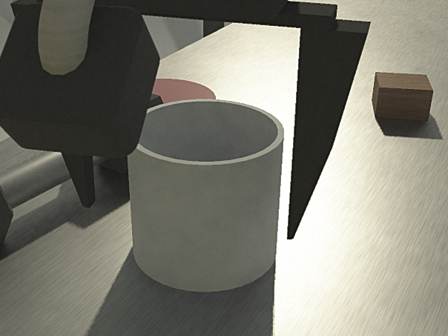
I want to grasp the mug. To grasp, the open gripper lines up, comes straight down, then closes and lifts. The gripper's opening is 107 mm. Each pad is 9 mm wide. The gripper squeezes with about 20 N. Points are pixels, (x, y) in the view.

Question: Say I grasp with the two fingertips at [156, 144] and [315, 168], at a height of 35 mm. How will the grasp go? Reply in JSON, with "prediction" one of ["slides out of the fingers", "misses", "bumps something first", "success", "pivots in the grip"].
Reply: {"prediction": "success"}
